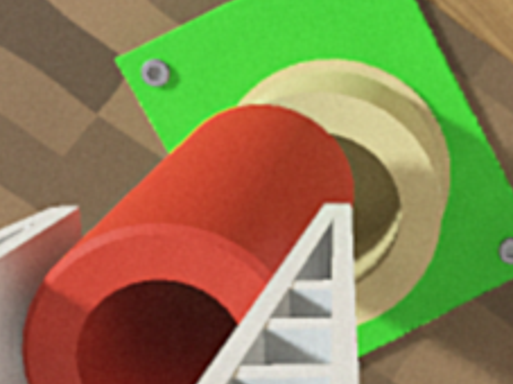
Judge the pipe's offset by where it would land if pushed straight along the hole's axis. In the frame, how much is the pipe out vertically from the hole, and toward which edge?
7.1 mm, toward the top edge
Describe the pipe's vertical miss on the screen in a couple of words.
Too far up
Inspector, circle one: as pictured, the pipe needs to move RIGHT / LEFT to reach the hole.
Right
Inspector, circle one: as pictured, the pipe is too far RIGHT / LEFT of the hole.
Left
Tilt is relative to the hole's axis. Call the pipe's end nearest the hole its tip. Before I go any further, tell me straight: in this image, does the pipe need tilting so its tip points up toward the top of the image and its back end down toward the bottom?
No
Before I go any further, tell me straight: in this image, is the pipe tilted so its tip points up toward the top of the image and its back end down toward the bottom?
Yes
